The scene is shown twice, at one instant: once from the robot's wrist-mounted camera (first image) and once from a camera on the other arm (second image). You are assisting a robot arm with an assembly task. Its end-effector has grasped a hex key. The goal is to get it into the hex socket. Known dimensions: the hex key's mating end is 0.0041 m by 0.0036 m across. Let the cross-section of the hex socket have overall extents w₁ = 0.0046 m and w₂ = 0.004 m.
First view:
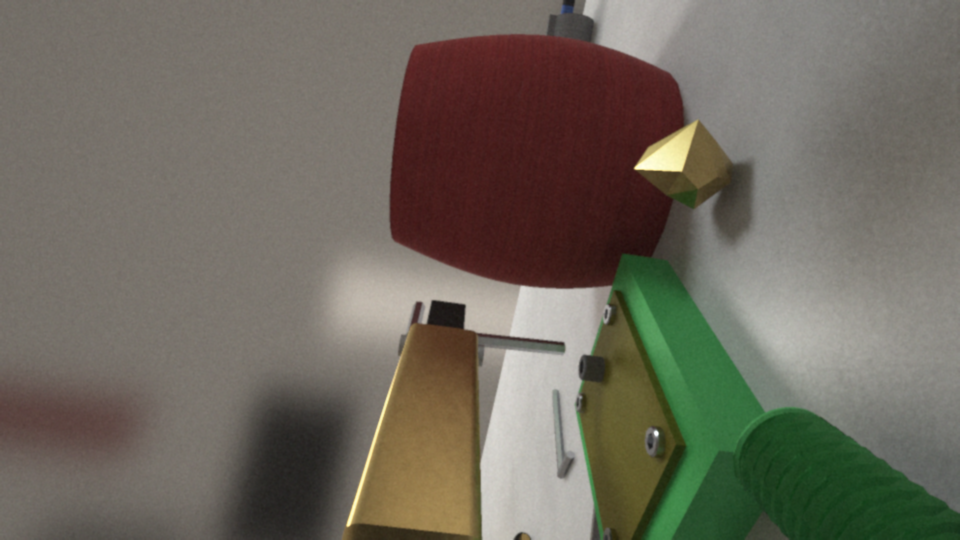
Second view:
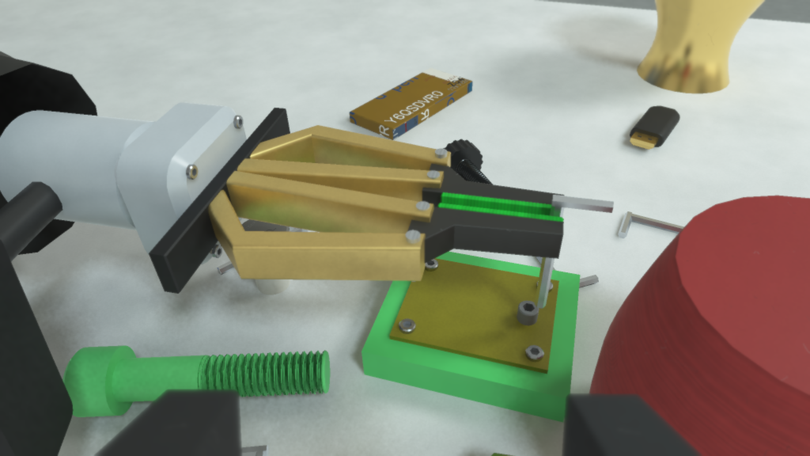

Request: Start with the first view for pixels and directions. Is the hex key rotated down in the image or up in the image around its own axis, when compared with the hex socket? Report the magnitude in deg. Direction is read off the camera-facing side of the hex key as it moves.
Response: Up, 4°

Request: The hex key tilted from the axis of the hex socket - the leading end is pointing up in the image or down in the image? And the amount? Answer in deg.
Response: Up, 2°

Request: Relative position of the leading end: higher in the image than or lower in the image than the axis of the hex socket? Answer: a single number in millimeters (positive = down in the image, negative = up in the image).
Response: -5

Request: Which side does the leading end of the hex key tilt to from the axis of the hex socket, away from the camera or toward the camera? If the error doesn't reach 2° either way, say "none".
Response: none

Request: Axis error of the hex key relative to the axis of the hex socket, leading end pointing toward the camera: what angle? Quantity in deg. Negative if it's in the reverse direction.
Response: 1

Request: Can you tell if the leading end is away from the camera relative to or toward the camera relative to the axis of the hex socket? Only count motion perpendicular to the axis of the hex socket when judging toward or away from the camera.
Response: Away
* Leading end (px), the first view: (564, 348)
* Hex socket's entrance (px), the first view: (581, 367)
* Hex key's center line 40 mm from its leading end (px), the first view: (435, 335)
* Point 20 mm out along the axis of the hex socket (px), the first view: (517, 358)
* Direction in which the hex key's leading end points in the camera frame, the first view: [0.99, 0.11, 0.04]
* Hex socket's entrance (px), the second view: (528, 307)
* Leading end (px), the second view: (539, 305)
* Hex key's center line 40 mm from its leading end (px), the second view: (555, 218)
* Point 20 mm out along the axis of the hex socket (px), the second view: (535, 269)
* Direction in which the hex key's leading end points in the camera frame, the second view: [0.02, 0.79, 0.61]
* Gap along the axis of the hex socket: 6 mm
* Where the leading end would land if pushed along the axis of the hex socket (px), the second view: (537, 315)
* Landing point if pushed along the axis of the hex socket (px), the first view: (582, 351)
